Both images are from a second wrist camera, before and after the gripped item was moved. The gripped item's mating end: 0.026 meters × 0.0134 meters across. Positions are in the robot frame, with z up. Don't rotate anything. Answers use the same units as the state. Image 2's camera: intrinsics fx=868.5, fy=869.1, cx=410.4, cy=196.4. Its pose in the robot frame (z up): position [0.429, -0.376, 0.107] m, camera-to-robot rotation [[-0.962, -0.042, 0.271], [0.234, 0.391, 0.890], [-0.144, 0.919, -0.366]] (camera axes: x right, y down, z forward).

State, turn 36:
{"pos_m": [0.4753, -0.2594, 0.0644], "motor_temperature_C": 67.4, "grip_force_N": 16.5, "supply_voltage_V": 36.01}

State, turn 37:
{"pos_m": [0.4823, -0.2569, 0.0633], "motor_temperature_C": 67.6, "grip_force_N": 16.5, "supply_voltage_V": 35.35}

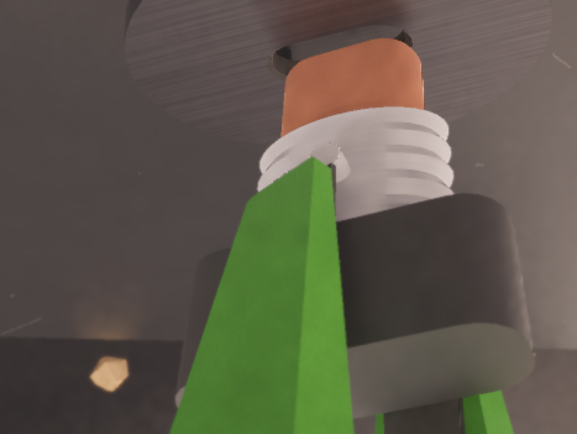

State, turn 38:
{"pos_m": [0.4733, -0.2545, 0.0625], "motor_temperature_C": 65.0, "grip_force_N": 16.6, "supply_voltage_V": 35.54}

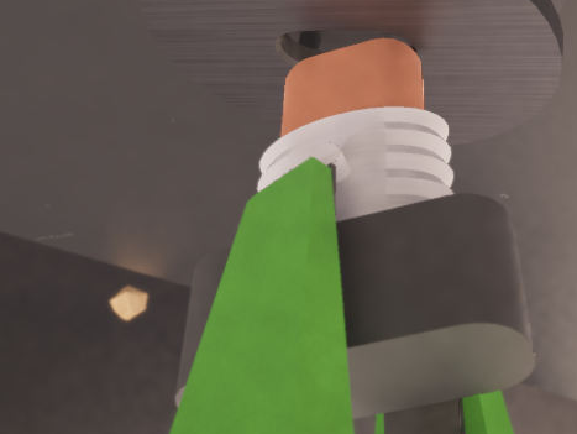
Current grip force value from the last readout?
16.6 N

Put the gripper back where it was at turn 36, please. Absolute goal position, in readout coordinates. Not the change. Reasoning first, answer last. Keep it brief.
Now at [0.4733, -0.2545, 0.0625]
Move by [0.0020, -0.0049, 0.0019]
x: 0.4733 + 0.0020 = 0.4753
y: -0.2545 - 0.0049 = -0.2594
z: 0.0625 + 0.0019 = 0.0644
=> [0.4753, -0.2594, 0.0644]

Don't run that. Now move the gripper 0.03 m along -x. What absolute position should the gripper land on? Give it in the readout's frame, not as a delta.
[0.4433, -0.2545, 0.0625]
